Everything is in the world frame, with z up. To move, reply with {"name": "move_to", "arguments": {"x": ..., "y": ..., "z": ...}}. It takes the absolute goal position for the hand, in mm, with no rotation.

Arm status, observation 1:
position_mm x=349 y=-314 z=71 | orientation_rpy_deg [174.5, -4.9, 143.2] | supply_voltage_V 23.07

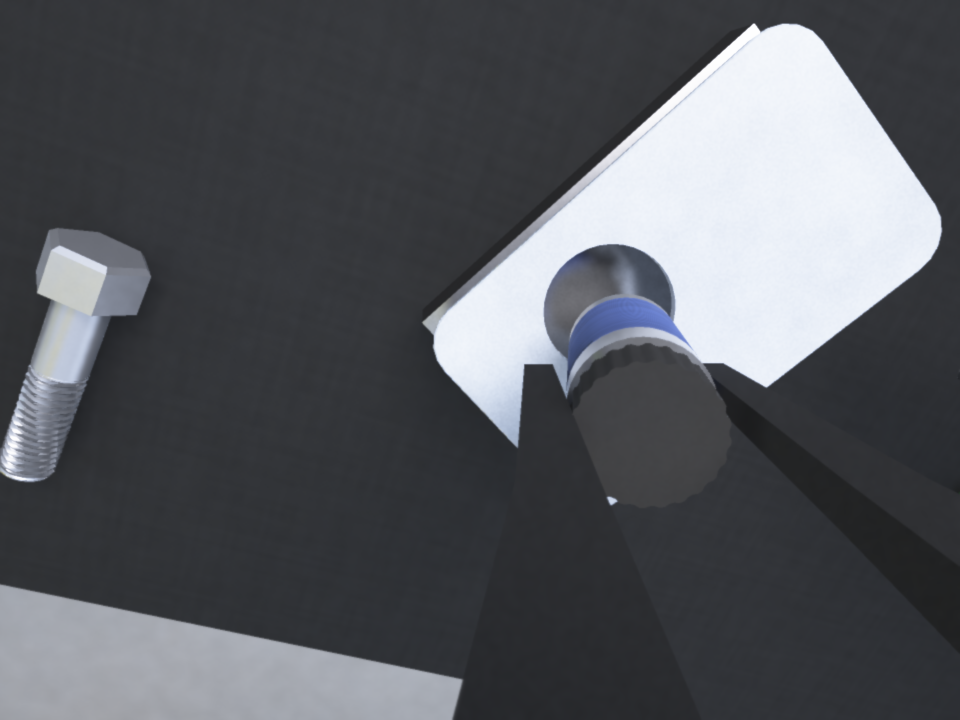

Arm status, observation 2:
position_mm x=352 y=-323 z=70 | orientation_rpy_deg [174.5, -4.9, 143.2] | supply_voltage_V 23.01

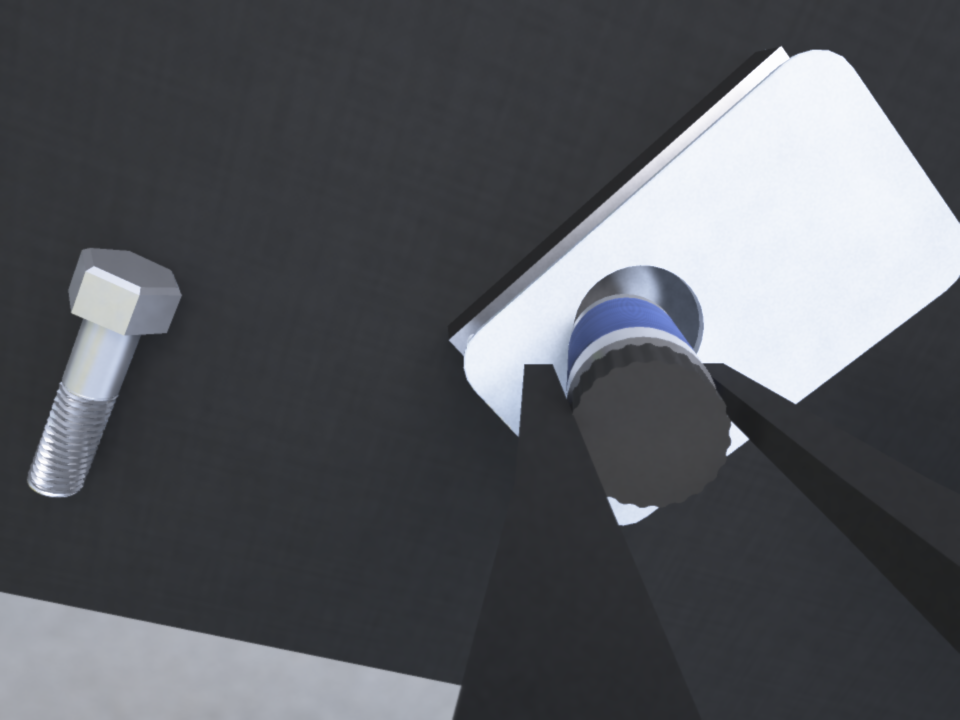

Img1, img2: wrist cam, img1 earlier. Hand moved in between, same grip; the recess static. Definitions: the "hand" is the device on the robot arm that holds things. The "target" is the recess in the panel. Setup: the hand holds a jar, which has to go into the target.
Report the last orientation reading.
[174.5, -4.9, 143.2]
